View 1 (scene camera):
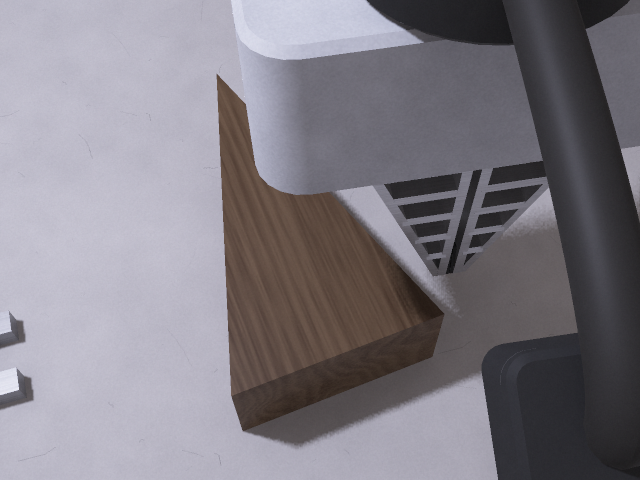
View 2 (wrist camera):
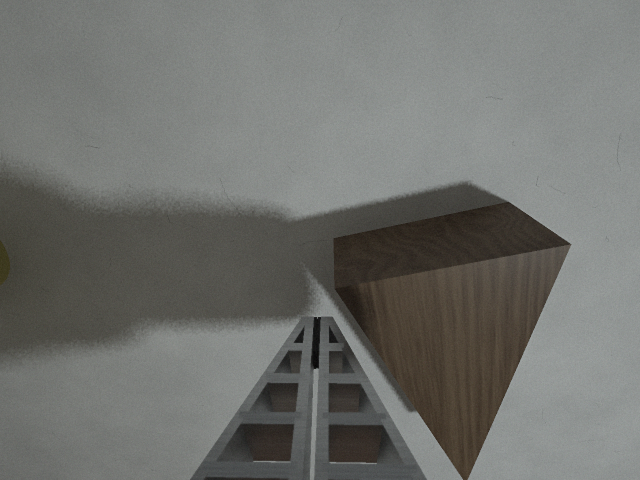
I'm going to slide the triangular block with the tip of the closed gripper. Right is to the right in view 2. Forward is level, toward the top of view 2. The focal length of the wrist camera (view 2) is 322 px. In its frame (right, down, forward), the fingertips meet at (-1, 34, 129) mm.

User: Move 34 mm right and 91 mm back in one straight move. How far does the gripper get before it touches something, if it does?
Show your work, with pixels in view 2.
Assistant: Path of the gripper's tip: (317, 325) to (382, 462)
Height above the table: 33 mm to 33 mm
Nothing is in the way.
Answer: All the way

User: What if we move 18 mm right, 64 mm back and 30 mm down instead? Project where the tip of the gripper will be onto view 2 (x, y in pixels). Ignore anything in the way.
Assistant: (351, 378)

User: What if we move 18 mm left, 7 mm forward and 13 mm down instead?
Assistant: (276, 291)

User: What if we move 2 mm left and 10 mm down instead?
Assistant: (314, 309)
